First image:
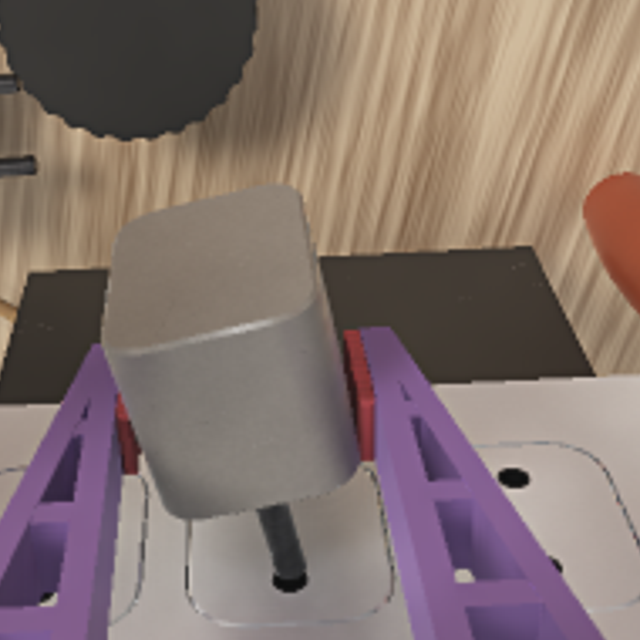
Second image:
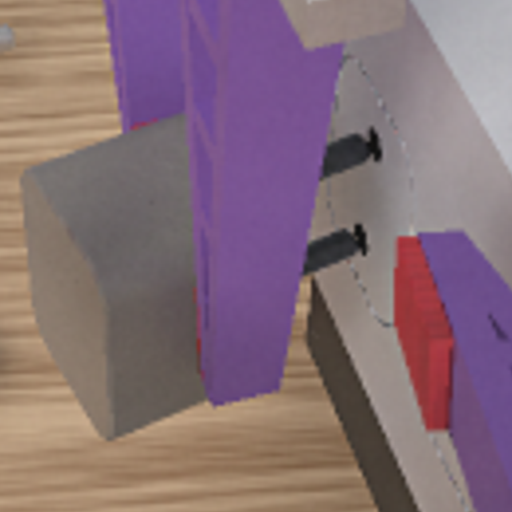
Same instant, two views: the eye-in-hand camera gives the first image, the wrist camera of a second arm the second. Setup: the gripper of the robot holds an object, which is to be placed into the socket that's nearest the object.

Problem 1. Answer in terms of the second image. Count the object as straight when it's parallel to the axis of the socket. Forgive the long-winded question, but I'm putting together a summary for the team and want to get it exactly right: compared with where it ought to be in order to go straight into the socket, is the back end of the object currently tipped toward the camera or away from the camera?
Toward
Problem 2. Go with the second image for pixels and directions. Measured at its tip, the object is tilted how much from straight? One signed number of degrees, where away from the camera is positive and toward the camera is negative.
+7°
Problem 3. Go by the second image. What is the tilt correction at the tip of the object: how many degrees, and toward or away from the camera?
7° toward the camera
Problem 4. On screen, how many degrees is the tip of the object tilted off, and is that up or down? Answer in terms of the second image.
9°, up
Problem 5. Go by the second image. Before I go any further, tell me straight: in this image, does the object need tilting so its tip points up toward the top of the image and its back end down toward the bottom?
No
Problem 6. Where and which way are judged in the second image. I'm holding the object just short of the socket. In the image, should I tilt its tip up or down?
Down
